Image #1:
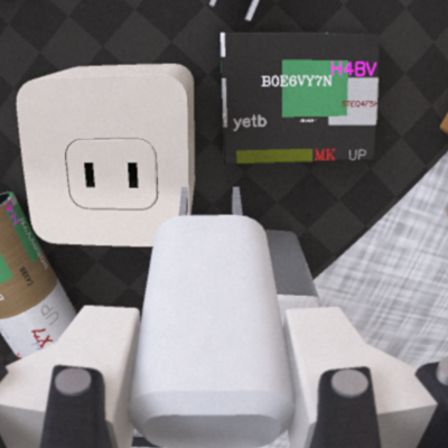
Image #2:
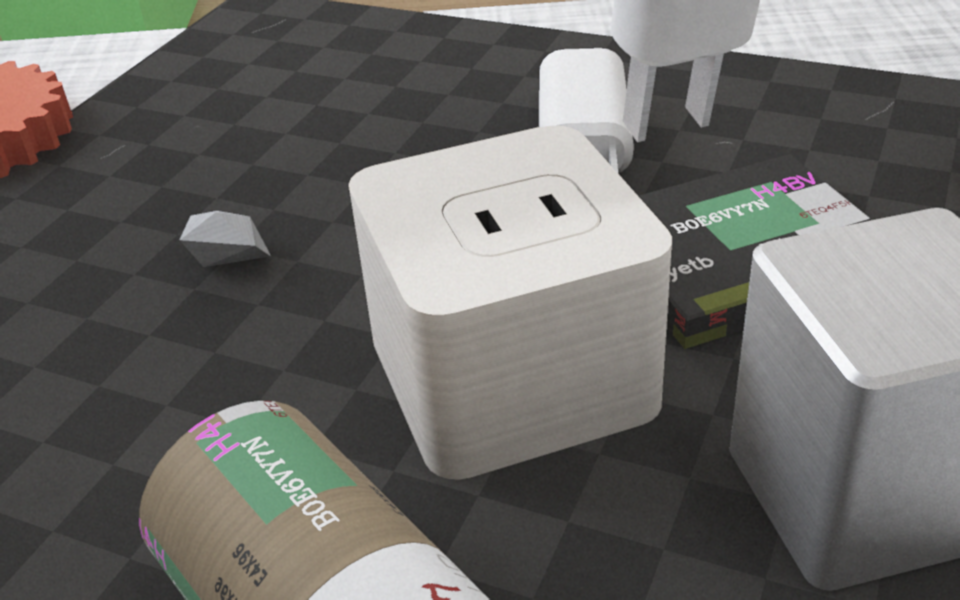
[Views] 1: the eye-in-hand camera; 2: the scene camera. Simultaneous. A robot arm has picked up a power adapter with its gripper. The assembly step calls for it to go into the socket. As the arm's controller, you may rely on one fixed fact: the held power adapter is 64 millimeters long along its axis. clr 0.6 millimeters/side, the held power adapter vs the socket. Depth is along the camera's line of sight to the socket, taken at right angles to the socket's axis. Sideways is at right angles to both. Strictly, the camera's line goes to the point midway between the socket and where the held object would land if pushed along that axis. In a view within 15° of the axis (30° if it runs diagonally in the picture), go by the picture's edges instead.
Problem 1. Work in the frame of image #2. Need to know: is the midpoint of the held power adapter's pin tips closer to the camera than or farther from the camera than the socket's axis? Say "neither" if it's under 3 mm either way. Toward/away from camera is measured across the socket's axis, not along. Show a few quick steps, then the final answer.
Image #2: tip at (665, 125), socket at (520, 213)
Image #1: tip at (210, 197), socket at (111, 175)
Let g be the gap along the axis, d the offset away from image #2's camera, and s the offset to the right in image #2
s ≈ 26.1 mm
In image #2 it looks 14.8 mm out along the axis: 0.83 g + 0.56 d - 0.04 s = 14.8
In image #1 it looks -9.4 mm out along the axis: 0.39 g - 0.9 d - 0.19 s = -9.4
Solving: g = 12.2 mm, d = 10.2 mm
Answer: farther
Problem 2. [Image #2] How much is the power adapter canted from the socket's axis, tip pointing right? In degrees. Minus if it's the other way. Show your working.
Tip at (665, 125)
20 mm back along its center line: (681, 30)
If it were straight, that would be at (670, 21)
The difference has a component of 9.7 px right
At about 6.0 px/mm, that's 9.7 / 6.0 = 1.6 mm
Its rear end leans asin(1.6 / 20) = 5° that way, so its tip points left
Answer: -5
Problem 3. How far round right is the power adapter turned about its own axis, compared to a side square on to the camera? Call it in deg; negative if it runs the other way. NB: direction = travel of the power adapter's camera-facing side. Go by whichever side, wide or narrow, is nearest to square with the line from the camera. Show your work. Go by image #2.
Across its tip, its midline runs from (629, 133) to (700, 117)
Square to the camera, that would run from (626, 119) to (704, 130)
So it's rolled about 32° right
Answer: 32
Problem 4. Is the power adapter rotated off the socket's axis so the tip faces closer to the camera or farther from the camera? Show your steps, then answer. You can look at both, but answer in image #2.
If it were straight, the power adapter would be seen about 60° from end-on
It's seen about 52° from end-on
Its rear end leans 60 - 52 = 8° closer to the camera, so its tip points farther from the camera
Answer: farther
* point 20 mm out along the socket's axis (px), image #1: (92, 202)
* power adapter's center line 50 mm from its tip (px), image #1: (211, 359)
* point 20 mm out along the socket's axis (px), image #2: (516, 117)
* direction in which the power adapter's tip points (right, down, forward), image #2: [-0.01, 0.68, 0.74]
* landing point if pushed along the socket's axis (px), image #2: (662, 182)
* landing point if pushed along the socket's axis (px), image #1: (210, 180)
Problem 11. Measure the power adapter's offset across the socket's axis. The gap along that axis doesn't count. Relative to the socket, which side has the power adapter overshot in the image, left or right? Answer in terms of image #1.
Right
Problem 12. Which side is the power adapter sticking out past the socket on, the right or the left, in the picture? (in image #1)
right
